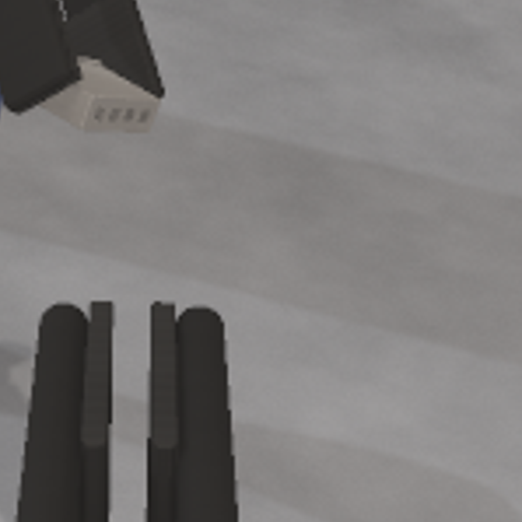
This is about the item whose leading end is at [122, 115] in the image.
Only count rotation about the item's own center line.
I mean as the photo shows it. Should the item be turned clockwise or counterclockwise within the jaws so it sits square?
Clockwise
